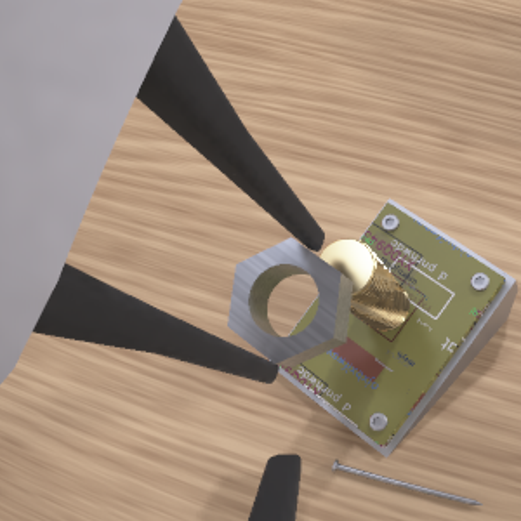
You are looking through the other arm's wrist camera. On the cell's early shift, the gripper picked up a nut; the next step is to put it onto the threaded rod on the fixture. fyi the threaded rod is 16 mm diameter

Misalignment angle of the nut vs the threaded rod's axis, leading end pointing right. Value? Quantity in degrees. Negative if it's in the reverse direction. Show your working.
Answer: Leading end at (299, 308)
10 mm back along its center line: (287, 302)
If it were straight, that would be at (285, 298)
The difference has a component of 2.6 px right
At about 4.0 px/mm, that's 2.6 / 4.0 = 0.6 mm
Its tail end leans asin(0.6 / 10) = 3° that way, so its leading end points left
Answer: -3
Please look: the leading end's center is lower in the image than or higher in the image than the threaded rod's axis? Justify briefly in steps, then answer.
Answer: Leading end at (299, 308), threaded rod at (344, 266)
Gap along the axis ≈ 2.8 mm
Pushed straight on, it lands at (303, 310)
Its miss has a component of 40.6 px down in the image
Scale that way ≈ 3.86 px/mm
Offset = 40.6 / 3.86 = 10.5 mm
Answer: Lower
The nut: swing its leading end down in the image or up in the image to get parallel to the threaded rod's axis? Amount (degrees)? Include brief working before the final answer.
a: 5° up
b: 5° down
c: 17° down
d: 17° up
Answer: Leading end at (299, 308)
10 mm back along its center line: (287, 302)
If it were straight, that would be at (285, 298)
The difference has a component of 3.7 px down in the image
At about 4.15 px/mm, that's 3.7 / 4.15 = 0.9 mm
Its tail end leans asin(0.9 / 10) = 5° that way, so its leading end points up in the image
Answer: b
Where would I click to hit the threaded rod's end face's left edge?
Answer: (317, 269)
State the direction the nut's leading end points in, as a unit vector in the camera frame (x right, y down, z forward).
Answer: [0.21, 0.20, 0.96]
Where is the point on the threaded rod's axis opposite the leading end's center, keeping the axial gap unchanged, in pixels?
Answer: (341, 263)
